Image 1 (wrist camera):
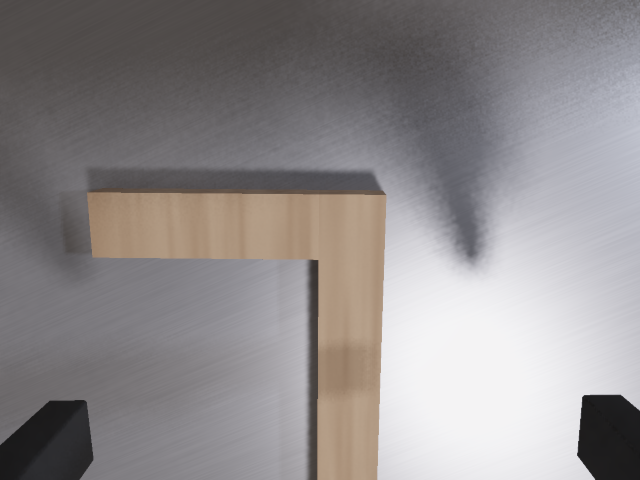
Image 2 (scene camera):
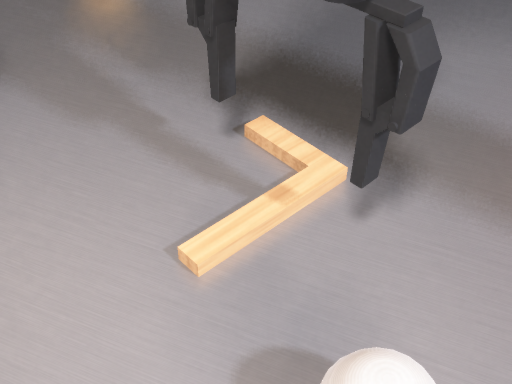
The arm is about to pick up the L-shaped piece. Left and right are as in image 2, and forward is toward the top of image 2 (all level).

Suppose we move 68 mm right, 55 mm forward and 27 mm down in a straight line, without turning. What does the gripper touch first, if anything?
Nothing
